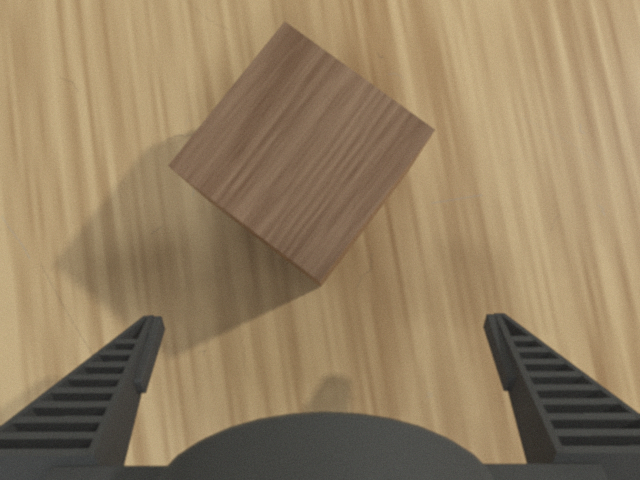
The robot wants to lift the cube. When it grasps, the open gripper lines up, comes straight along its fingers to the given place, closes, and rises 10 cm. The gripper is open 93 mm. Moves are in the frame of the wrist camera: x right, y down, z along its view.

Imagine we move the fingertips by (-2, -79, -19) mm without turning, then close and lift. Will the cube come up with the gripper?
No.

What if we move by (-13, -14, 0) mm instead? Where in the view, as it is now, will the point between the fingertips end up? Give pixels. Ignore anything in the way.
(277, 273)

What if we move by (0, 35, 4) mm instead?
(323, 435)

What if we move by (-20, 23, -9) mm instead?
(252, 408)

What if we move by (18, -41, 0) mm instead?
(386, 181)

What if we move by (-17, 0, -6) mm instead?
(263, 324)
